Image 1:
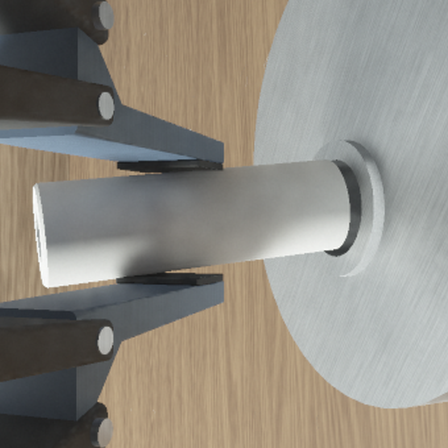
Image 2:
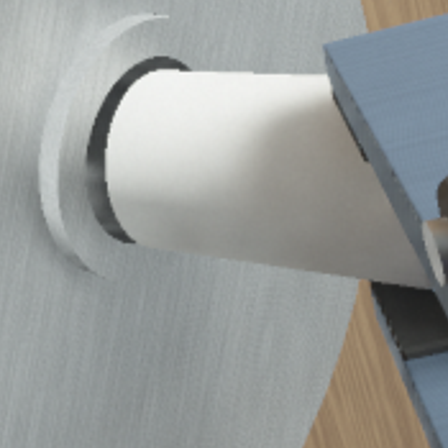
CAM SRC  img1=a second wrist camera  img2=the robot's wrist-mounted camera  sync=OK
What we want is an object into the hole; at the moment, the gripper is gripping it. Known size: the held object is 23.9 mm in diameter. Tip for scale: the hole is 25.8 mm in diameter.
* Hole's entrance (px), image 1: (334, 208)
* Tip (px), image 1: (328, 204)
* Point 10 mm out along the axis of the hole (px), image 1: (301, 207)
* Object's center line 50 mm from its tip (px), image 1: (141, 224)
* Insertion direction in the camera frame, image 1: [0.89, 0.01, 0.46]
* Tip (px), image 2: (162, 158)
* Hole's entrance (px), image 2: (150, 150)
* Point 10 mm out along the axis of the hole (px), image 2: (209, 166)
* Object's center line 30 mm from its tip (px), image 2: (364, 177)
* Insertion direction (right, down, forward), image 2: [-0.67, -0.12, 0.73]
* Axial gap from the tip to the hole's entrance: 1.8 mm
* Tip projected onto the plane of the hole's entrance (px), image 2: (151, 156)
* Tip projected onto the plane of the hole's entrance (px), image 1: (334, 204)
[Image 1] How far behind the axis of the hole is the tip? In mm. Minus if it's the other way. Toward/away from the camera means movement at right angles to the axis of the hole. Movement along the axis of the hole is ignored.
0.0
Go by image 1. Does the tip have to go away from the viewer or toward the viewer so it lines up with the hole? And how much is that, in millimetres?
0.0 mm
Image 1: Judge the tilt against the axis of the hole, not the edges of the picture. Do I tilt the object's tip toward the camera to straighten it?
No.
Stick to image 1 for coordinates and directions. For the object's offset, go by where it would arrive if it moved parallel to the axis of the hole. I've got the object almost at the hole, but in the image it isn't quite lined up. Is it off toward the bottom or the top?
top
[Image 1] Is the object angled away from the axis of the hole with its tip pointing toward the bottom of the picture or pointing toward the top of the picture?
Up
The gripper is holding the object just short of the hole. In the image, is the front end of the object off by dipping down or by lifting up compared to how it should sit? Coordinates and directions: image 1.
up
